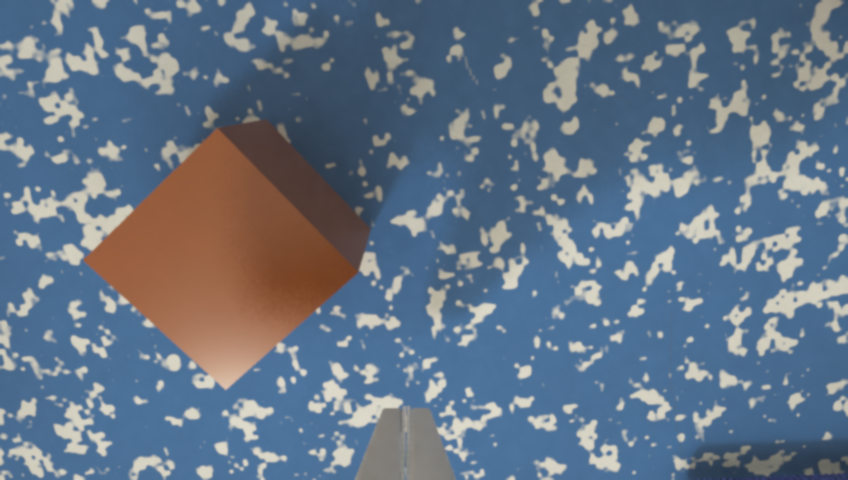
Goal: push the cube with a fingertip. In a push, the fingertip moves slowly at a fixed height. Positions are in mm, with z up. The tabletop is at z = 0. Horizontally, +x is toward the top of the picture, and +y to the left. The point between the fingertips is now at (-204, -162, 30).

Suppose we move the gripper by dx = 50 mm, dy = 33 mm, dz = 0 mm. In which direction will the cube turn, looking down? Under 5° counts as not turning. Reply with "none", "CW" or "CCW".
CCW
